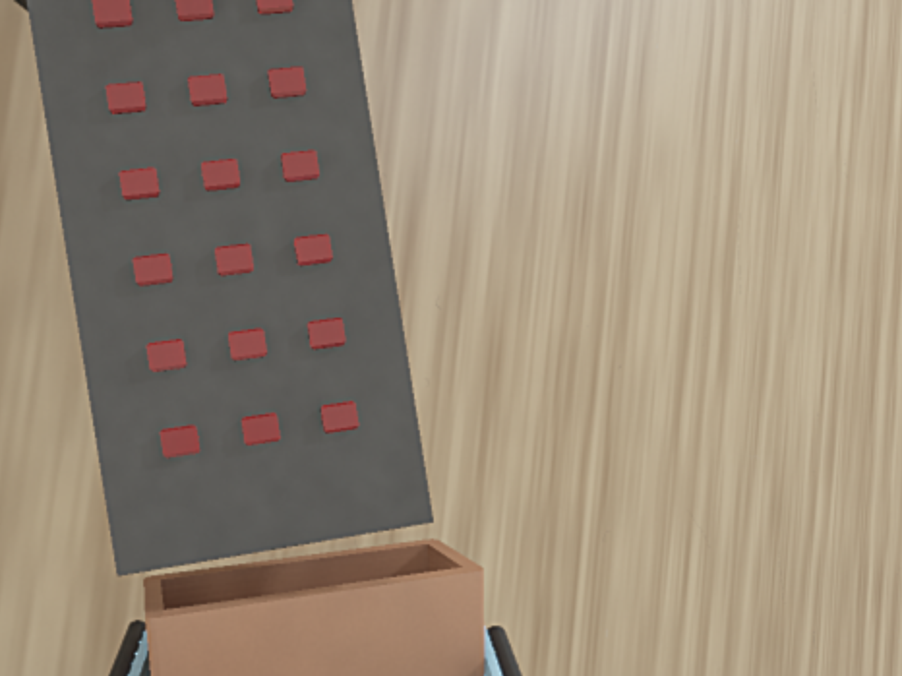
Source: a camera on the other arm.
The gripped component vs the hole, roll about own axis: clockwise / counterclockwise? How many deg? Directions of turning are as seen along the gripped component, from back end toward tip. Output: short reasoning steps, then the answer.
Across its tip, its midline runs from [124, 570] to [422, 519]
Matched to the hole, that would run from [122, 572] to [416, 518]
So it's rolled about 6° clockwise
=> Clockwise, 6°
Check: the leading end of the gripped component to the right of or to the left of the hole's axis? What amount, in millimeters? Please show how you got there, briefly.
Tip at [276, 544], hole at [309, 573]
Gap along the axis ≈ 6.6 mm
Pushed straight in, it lands at [279, 586]
Its miss has a component of 31.1 px left
Scale that way ≈ 6.47 px/mm
Offset = 31.1 / 6.47 = 4.8 mm
=> Left, 4.8 mm
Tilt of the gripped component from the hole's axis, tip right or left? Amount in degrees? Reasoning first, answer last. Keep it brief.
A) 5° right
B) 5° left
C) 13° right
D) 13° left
Tip at [276, 544]
50 mm back along its center line: [224, 213]
If it were straight, that would be at [252, 193]
The difference has a component of 31.5 px left
At about 6.99 px/mm, that's 31.5 / 6.99 = 4.5 mm
Its back end leans asin(4.5 / 50) = 5° that way, so its tip points right
=> A
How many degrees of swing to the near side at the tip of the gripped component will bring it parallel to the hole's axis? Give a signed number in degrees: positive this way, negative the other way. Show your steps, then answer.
If it were straight, the gripped component would be seen about 74° from end-on
It's seen about 84° from end-on
Its back end leans 84 - 74 = 10° to the far side, so its tip points to the near side
=> -10
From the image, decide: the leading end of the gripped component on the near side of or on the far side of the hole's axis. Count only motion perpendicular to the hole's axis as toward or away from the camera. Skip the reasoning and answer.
Near side
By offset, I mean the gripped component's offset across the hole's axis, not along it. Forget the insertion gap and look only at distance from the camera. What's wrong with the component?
Too close to the camera.
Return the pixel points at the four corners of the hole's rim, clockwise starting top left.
[160, 579], [427, 543], [463, 567], [163, 610]
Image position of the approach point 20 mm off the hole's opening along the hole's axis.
[302, 448]
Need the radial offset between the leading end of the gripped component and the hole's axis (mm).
7.0 mm
